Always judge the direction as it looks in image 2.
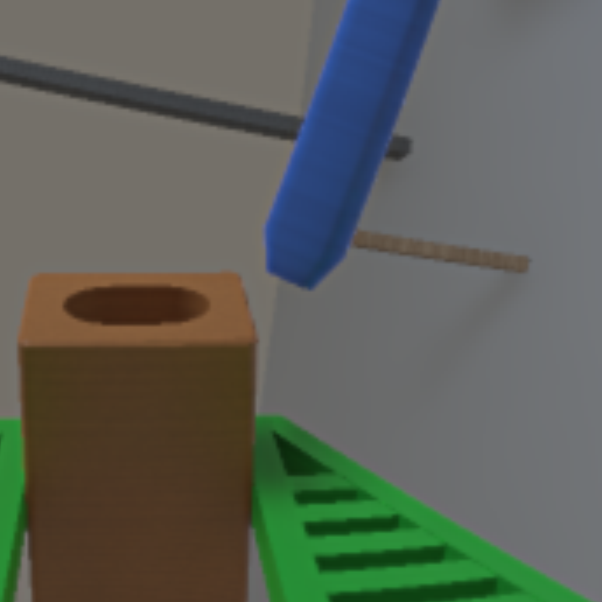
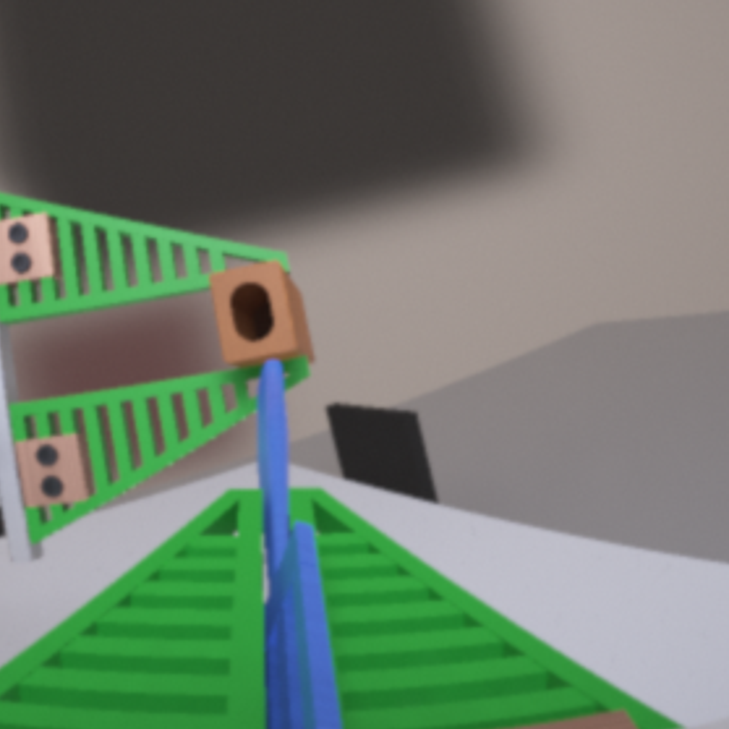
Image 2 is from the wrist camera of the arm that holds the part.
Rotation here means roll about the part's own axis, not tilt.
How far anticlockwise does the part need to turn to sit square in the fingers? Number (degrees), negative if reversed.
18

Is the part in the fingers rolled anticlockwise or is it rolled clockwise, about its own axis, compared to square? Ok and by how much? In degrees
Clockwise, 18 degrees
